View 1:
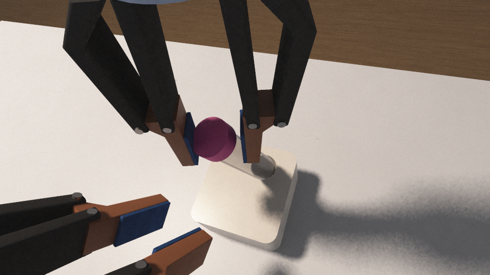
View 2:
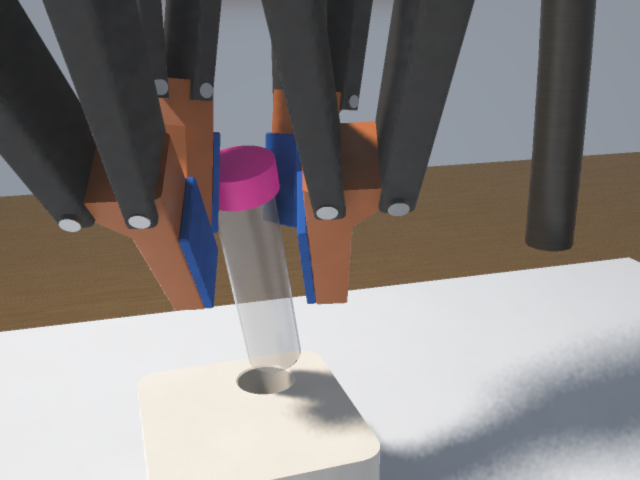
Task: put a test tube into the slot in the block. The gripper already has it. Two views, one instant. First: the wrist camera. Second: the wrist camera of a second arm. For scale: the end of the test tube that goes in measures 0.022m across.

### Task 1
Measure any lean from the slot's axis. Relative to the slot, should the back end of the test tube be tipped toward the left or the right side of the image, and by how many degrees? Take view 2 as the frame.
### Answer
Toward the right side, 7 degrees
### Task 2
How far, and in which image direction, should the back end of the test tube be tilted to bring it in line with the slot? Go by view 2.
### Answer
7° to the right
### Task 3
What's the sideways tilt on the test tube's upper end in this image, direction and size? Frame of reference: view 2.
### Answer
Left, 7°
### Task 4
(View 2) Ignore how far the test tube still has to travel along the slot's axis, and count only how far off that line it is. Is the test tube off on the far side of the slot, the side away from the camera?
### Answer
No
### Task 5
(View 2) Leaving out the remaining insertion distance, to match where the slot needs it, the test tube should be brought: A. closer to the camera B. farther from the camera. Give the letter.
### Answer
B
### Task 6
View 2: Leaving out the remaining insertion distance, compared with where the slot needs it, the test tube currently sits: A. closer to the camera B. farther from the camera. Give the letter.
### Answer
A
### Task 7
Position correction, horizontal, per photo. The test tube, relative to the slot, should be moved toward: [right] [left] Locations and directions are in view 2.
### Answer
Left
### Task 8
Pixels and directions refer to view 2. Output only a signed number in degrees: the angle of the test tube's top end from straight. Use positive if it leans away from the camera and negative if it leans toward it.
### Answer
-15
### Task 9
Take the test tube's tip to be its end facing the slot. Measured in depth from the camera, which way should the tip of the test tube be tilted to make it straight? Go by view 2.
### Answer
Toward the camera
